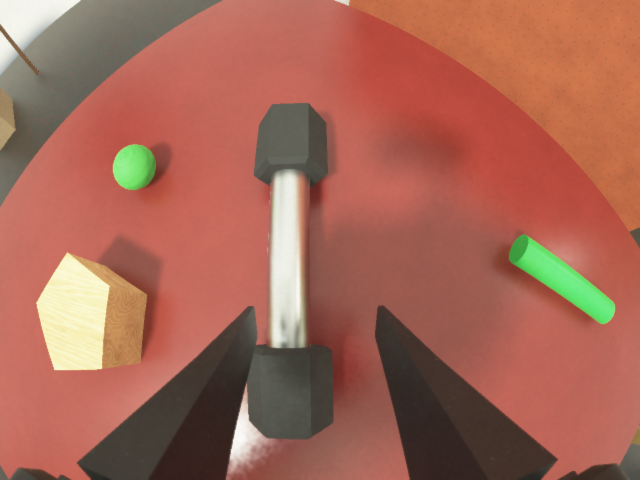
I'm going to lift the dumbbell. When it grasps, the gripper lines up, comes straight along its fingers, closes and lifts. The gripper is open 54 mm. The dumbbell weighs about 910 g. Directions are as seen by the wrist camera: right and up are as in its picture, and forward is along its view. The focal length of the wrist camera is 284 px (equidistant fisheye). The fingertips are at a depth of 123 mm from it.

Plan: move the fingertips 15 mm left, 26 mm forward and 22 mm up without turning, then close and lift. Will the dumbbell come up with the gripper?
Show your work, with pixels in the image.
Open fingertips: [238, 266] and [339, 267]
Their height above the table: 30 mm
Way in: clear.
The fingers overlap it by 7 mm from their tips.
They meet a corner or a slope.
That's too steep for friction to hold.
Answer: No
